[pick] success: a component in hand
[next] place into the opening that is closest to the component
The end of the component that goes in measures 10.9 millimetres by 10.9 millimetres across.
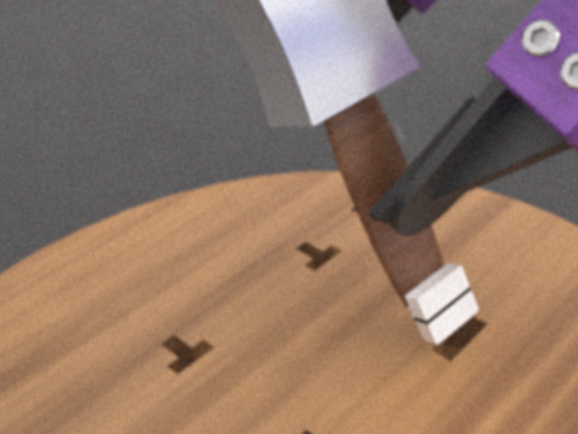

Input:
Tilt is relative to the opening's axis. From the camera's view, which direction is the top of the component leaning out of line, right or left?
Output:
Left
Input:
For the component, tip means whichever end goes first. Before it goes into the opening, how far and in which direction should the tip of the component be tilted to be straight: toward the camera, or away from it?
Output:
15° away from the camera
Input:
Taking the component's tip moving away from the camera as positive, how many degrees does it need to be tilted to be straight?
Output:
15°
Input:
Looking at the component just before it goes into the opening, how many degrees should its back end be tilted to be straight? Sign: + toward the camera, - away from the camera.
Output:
+15°
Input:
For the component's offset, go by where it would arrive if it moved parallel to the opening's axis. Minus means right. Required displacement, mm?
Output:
-1 mm
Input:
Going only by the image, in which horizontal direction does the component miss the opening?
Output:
Leftward
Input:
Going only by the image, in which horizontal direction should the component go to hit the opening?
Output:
Rightward
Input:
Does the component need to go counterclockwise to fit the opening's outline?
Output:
Yes
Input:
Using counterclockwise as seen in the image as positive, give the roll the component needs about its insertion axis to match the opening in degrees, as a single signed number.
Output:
8
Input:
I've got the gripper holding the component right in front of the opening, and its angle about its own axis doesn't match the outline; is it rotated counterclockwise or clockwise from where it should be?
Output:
It's rotated 8° clockwise from where it should be.
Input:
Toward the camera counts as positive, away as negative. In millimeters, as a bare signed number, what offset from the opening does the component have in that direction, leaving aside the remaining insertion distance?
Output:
1
